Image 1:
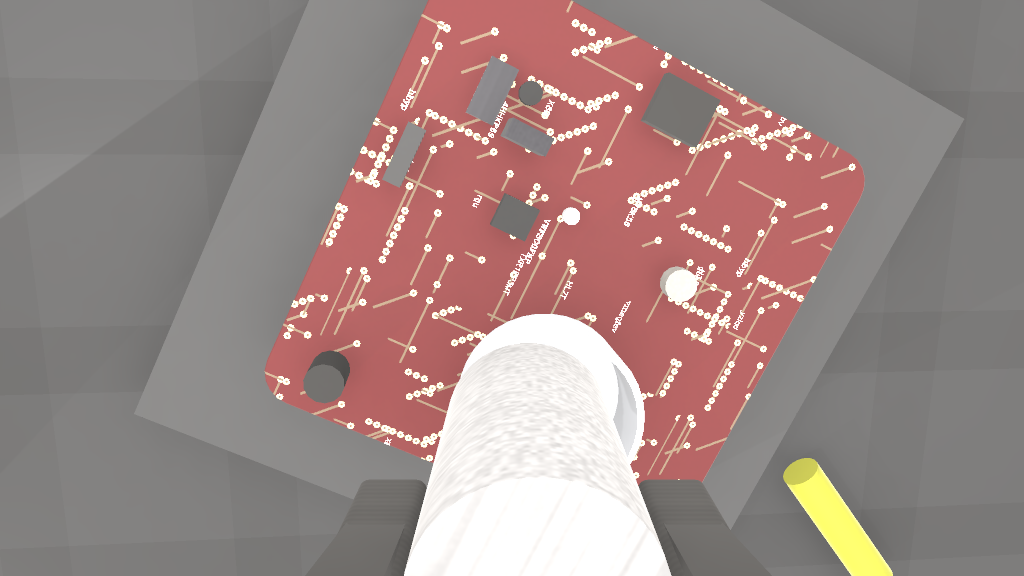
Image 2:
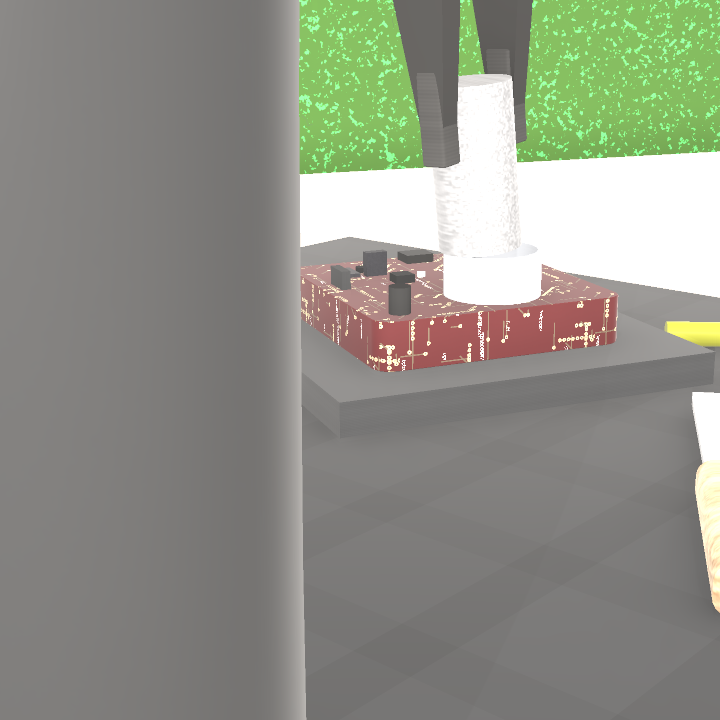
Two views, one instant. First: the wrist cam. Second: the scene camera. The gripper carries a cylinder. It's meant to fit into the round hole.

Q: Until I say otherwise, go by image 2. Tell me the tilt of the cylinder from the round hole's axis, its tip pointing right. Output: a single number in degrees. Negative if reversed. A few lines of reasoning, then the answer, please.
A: Tip at x=480, y=245
50 mm back along its center line: x=469, y=96
If it were straight, that would be at x=482, y=94
The difference has a component of 13.0 px left
At about 3.1 px/mm, that's 13.0 / 3.1 = 4.2 mm
Its tail end leans asin(4.2 / 50) = 5° that way, so its tip points right
Final answer: +5

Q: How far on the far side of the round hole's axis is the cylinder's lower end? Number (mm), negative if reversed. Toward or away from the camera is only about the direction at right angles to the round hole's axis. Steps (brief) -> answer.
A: Image 2: tip at x=480, y=245, round hole at x=492, y=248
Image 1: tip at x=527, y=420, round hole at x=554, y=424
Let g be the gap along the axis, d the offset away from image 2's camera, and s the offset to the right in image 2
s ≈ -4.2 mm
In image 2 it looks 1.0 mm out along the axis: 0.98 g + 0.2 d = 1.0
In image 1 it looks -4.0 mm across the axis (right is positive): 0.97 d + 0.26 s = -4.0
Solving: g = 1.6 mm, d = -3.0 mm
Final answer: -3.0

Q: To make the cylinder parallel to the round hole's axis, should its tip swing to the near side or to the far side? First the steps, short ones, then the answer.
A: If it were straight, the cylinder would be seen about 79° from end-on
It's seen about 75° from end-on
Its tail end leans 79 - 75 = 4° to the near side, so its tip points to the far side
Final answer: Near side
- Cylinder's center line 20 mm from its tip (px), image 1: x=530, y=466
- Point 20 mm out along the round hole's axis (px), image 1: x=574, y=473
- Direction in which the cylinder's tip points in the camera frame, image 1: [0.00, -0.18, 0.98]
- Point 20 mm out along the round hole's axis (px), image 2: x=493, y=189
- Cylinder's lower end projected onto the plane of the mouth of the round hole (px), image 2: x=480, y=250
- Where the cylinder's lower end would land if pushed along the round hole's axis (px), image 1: x=526, y=416

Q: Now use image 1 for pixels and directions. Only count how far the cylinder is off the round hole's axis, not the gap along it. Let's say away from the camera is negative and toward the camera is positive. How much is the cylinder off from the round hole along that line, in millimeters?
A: +3.1 mm

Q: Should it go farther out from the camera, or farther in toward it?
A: Farther out from the camera, 3.1 mm.
